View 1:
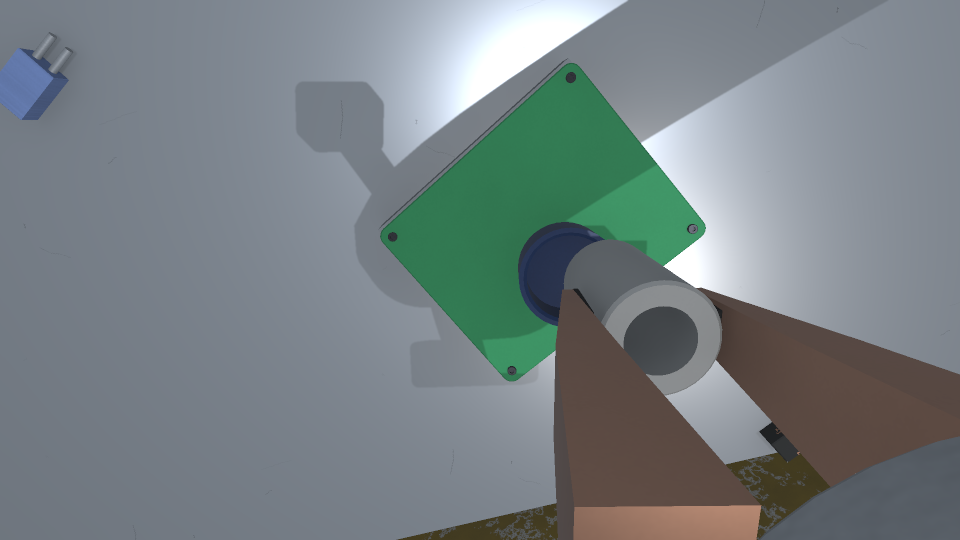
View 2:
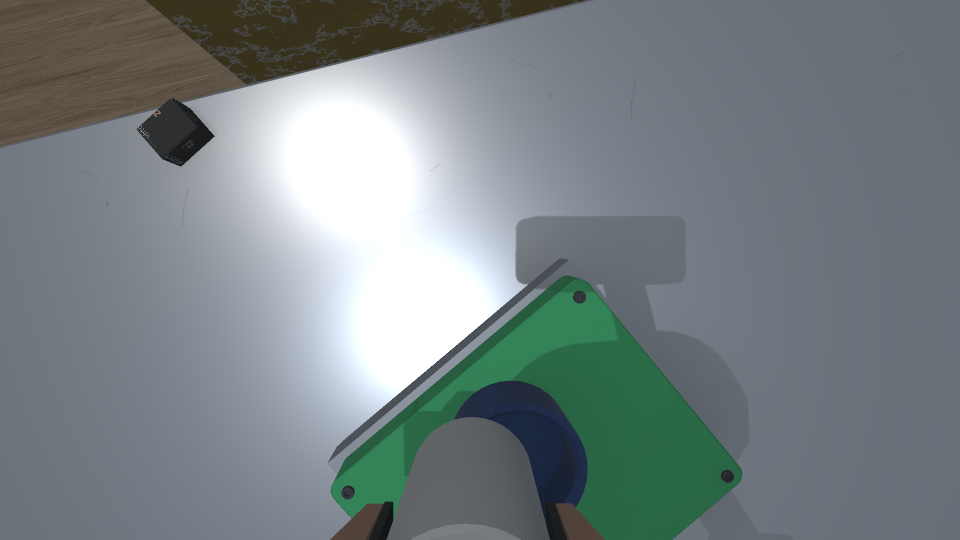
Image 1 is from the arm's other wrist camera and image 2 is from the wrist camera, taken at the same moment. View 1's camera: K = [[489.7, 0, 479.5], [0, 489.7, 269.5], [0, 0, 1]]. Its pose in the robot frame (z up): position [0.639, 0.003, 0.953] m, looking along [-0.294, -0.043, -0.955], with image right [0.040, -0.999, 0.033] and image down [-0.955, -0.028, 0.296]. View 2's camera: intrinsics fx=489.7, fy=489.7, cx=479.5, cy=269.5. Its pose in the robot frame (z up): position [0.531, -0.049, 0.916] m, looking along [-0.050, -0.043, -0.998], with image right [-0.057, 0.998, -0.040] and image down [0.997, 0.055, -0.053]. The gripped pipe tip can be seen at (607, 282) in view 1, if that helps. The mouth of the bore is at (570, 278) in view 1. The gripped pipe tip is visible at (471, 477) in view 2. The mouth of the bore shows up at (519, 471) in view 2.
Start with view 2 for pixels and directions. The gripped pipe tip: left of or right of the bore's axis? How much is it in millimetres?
left, 13.3 mm

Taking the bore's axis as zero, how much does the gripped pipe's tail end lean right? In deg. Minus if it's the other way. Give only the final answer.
-2

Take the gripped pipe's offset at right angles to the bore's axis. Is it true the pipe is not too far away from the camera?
Yes

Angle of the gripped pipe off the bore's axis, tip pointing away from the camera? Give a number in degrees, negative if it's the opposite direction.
4

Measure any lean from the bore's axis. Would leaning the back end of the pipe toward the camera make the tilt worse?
Yes

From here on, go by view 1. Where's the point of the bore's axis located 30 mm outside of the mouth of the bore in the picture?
(580, 297)

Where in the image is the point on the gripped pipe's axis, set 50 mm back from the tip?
(650, 330)

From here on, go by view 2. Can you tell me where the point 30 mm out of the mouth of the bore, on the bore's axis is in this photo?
(536, 533)

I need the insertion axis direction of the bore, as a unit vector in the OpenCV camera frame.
[-0.05, -0.06, 1.00]

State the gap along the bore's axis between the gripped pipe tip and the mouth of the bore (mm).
4.0 mm

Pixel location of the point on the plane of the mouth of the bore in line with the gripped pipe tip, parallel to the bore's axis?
(471, 470)

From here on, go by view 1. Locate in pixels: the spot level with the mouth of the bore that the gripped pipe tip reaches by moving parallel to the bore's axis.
(605, 280)
